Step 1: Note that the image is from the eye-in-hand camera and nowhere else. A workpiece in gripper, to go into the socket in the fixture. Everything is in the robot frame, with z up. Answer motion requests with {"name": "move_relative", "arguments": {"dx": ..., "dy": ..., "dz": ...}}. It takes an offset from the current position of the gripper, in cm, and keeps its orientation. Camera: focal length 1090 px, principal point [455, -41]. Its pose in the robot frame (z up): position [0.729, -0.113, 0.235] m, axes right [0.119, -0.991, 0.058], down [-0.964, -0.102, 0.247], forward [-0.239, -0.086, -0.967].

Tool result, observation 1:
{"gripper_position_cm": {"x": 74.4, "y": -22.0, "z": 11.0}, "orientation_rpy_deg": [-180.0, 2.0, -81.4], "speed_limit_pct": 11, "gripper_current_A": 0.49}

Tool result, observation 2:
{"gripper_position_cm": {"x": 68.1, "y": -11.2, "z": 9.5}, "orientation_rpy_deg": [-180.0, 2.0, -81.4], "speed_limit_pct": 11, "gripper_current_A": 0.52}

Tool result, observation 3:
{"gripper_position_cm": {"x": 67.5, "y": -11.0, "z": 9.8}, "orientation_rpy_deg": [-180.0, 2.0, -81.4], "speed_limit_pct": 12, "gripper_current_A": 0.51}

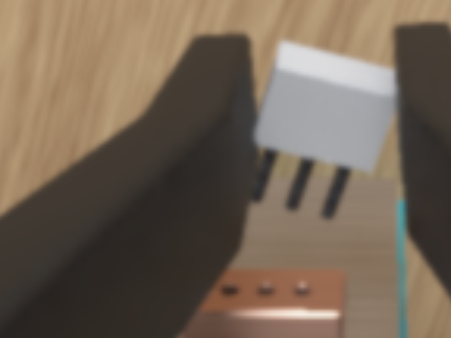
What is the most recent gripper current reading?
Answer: 0.51 A
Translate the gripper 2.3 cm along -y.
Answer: {"name": "move_relative", "arguments": {"dx": 0.0, "dy": -2.3, "dz": 0.0}}
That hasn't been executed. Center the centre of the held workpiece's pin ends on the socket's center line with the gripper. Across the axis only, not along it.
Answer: {"name": "move_relative", "arguments": {"dx": 0.0, "dy": 0.4, "dz": -0.1}}
